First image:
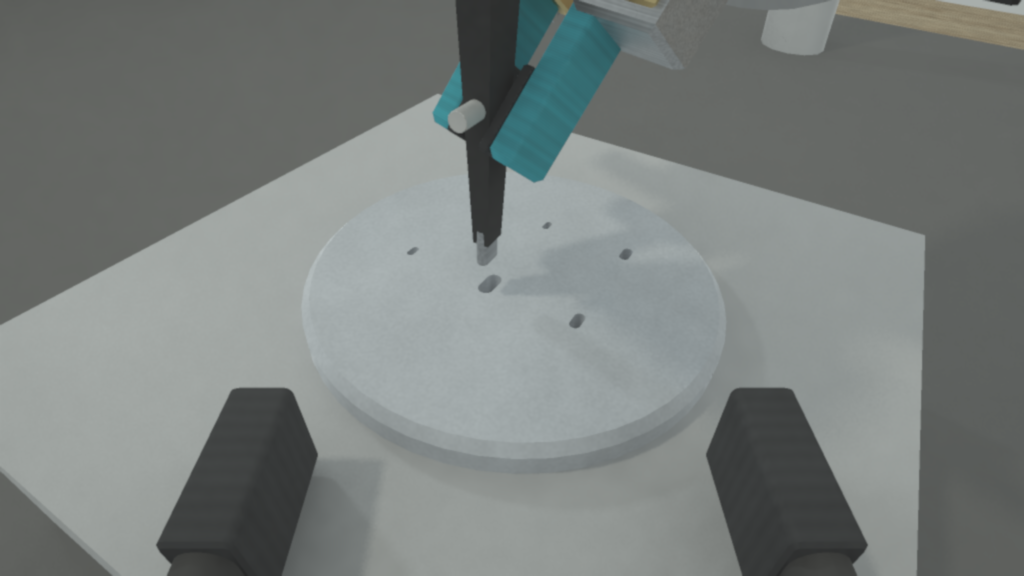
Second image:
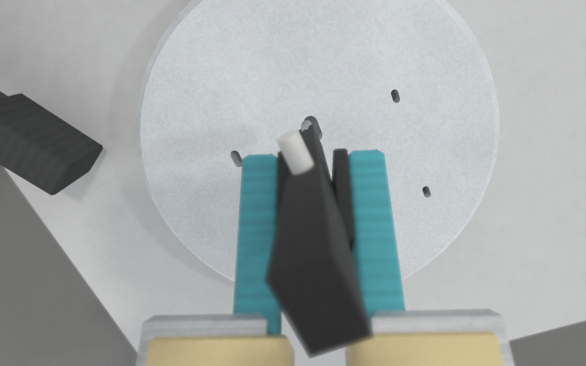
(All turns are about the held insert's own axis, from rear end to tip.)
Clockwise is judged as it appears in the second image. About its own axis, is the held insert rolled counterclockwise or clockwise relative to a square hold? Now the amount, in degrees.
Counterclockwise, 21.6 deg

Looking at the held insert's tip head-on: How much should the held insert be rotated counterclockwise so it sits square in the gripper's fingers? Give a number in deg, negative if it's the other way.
21.6

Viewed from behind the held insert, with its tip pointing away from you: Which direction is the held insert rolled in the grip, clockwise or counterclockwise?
Counterclockwise

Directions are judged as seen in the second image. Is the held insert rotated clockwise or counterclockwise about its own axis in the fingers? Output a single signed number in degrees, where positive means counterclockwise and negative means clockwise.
21.6
